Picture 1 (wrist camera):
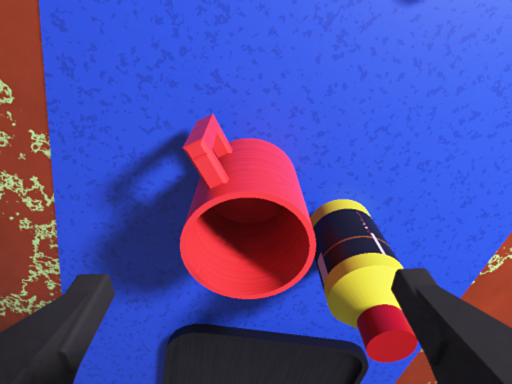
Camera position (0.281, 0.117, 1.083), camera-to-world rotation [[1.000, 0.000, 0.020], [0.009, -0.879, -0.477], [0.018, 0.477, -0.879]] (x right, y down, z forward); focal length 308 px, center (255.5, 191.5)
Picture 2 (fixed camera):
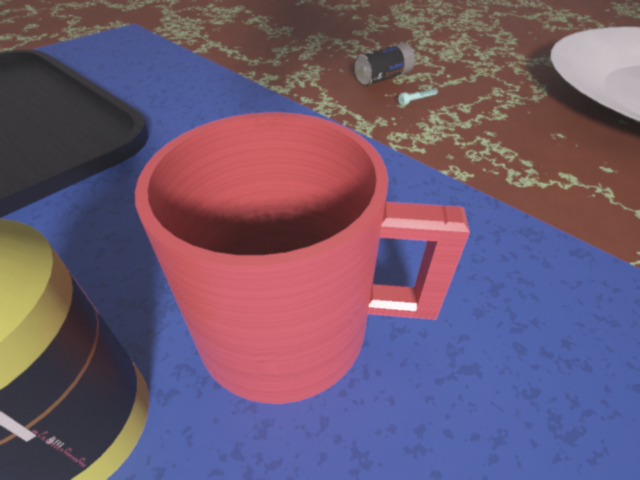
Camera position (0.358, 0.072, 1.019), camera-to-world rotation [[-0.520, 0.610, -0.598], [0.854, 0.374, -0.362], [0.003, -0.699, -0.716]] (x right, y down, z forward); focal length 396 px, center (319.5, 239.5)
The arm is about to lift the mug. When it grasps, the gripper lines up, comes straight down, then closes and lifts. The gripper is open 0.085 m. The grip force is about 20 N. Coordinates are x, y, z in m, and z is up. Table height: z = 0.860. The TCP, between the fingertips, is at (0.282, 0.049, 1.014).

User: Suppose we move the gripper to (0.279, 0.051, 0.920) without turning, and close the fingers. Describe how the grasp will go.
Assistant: It's held firmly, and lifts cleanly.

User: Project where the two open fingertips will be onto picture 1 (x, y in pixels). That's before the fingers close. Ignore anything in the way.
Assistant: (171, 157) and (321, 155)

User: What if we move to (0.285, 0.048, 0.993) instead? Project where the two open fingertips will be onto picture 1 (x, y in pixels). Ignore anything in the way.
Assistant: (143, 242) and (376, 238)

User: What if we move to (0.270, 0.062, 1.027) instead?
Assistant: (32, 283) and (377, 277)
